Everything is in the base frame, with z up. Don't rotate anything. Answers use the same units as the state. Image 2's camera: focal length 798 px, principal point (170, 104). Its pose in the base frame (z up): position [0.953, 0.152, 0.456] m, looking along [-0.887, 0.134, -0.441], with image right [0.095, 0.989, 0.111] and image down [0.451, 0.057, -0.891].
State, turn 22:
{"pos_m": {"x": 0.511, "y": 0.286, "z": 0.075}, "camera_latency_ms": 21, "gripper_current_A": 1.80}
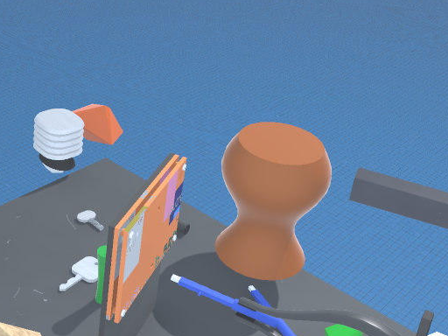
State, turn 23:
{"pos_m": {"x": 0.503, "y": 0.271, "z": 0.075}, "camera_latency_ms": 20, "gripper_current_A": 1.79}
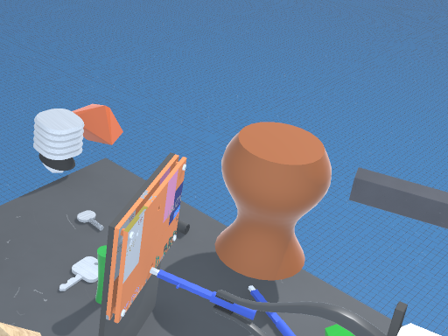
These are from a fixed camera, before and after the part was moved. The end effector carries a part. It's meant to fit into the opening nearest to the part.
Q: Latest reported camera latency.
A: 20 ms
